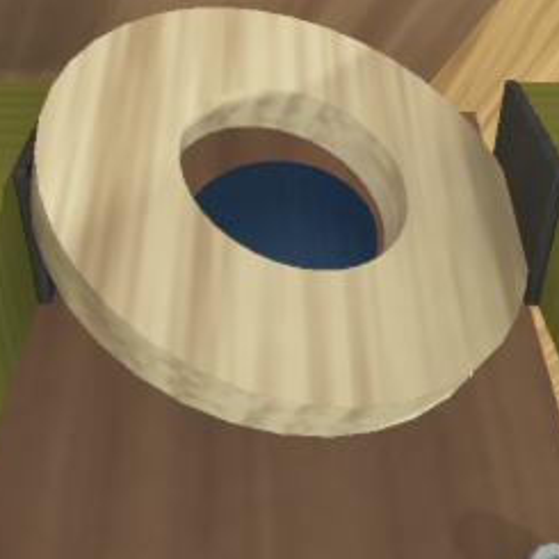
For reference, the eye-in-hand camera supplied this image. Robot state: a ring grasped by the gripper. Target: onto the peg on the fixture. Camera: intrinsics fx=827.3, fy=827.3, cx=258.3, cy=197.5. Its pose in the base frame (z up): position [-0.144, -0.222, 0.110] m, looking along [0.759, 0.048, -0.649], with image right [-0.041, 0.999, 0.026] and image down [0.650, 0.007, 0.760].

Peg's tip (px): [278, 233]
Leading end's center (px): [278, 208]
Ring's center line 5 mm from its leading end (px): [294, 175]
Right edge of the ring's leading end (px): [496, 258]
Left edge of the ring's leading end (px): [36, 153]
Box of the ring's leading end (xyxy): [30, 47, 498, 437]
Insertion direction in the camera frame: [-0.01, 0.65, 0.76]
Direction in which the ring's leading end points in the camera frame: [-0.28, 0.63, 0.72]
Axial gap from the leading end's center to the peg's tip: 8.8 mm
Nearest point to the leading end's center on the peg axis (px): [280, 179]
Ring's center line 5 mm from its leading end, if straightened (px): [279, 174]

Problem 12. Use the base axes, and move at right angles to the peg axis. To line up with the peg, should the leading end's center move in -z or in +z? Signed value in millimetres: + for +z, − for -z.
-3.9

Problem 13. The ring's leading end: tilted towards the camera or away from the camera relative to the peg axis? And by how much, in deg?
Towards, 1°

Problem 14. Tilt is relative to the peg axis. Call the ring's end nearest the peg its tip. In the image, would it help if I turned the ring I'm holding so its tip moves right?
Yes

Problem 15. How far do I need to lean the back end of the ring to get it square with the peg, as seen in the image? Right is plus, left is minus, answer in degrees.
-16°

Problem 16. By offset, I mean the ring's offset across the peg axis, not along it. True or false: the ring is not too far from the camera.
True

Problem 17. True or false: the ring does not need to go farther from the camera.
False

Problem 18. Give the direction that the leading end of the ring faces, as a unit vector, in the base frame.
[0.97, -0.24, 0.00]

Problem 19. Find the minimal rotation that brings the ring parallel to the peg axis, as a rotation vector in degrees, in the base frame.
[0, 0, 16]

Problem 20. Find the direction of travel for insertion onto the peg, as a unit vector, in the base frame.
[1.00, 0.04, 0.00]
